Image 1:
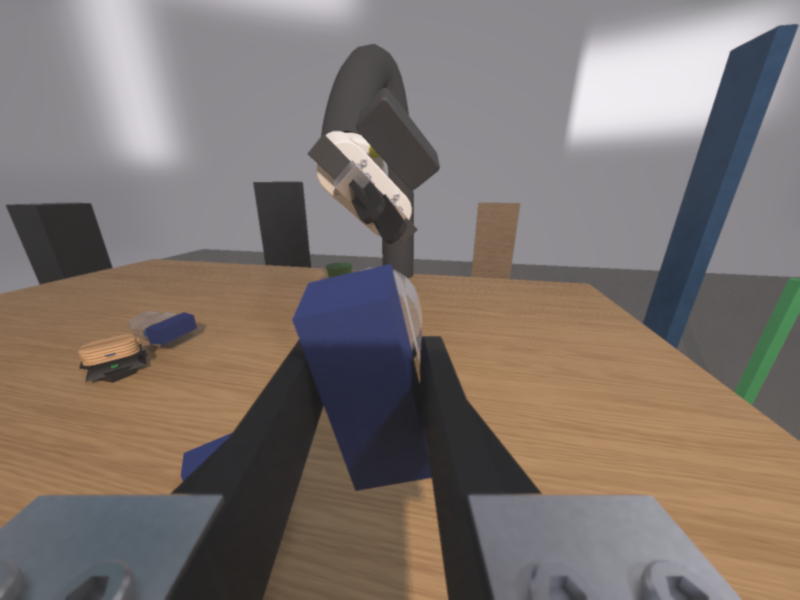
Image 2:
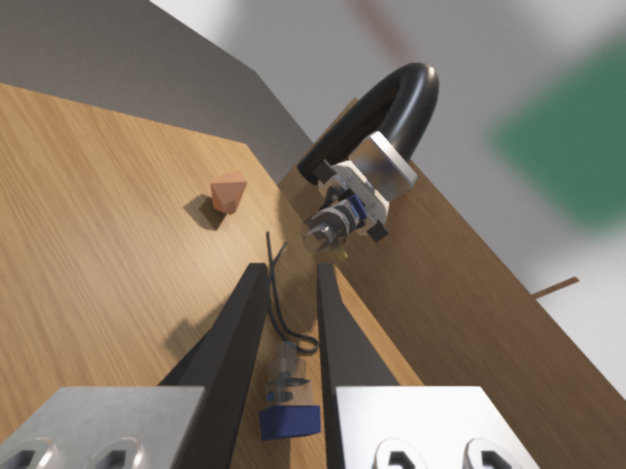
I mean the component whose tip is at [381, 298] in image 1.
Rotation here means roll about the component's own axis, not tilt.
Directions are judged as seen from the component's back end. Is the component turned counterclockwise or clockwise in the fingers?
Counterclockwise

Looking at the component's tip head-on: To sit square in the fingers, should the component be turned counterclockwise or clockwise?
Counterclockwise

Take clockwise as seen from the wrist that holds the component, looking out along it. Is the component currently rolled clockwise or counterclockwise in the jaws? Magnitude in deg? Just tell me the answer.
Counterclockwise, 13.0°
